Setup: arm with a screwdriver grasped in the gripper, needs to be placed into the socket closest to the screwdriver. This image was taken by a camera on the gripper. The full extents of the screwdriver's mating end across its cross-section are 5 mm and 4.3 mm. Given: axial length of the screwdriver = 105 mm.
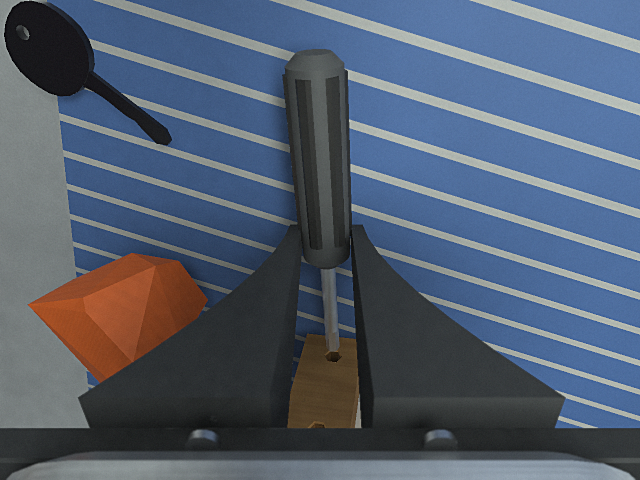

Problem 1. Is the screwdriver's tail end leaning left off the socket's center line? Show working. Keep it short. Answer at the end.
Tip at (332, 347)
50 mm back along its center line: (325, 236)
If it were straight, that would be at (331, 237)
The difference has a component of 5.8 px left
At about 3.14 px/mm, that's 5.8 / 3.14 = 1.8 mm
Its tail end leans asin(1.8 / 50) = 2° that way, so its tip points right
=> yes

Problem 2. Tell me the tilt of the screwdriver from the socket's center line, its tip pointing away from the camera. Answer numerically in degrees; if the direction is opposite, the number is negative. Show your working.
Tip at (332, 347)
50 mm back along its center line: (325, 236)
If it were straight, that would be at (331, 237)
The difference has a component of 1.2 px farther from the camera
At about 1.7 px/mm, that's 1.2 / 1.7 = 0.7 mm
Its tail end leans asin(0.7 / 50) = 1° that way, so its tip points closer to the camera
=> -1

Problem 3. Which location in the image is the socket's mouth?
(333, 355)

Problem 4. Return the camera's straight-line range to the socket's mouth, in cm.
17.7 cm

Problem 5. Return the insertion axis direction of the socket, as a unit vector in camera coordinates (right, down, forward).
[0.01, 0.84, 0.55]

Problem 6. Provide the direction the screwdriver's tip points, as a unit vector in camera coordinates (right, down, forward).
[0.05, 0.84, 0.54]

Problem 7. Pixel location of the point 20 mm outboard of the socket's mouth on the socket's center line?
(332, 317)

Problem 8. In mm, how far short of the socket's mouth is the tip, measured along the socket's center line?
4.6 mm

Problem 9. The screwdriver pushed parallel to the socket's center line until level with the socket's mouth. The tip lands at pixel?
(333, 356)
